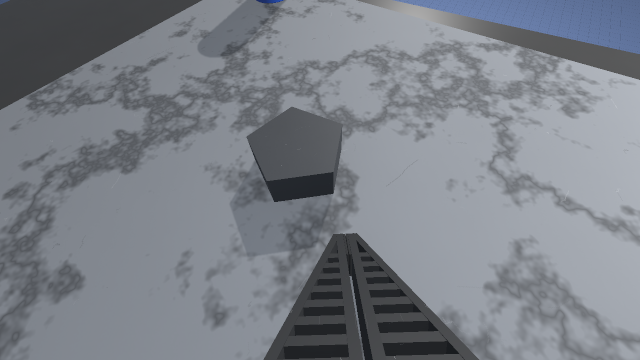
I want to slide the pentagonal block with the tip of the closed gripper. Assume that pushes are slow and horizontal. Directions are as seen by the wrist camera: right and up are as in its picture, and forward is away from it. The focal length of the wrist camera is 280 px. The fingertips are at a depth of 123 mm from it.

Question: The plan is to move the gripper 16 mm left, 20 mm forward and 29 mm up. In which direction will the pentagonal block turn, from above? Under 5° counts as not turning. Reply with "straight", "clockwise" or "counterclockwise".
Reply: straight

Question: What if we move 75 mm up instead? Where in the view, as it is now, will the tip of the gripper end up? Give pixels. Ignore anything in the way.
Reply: (345, 73)

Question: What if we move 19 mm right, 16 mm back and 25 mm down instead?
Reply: (398, 317)

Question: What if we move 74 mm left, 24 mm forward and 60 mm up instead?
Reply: (201, 118)

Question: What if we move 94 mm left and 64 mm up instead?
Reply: (132, 99)
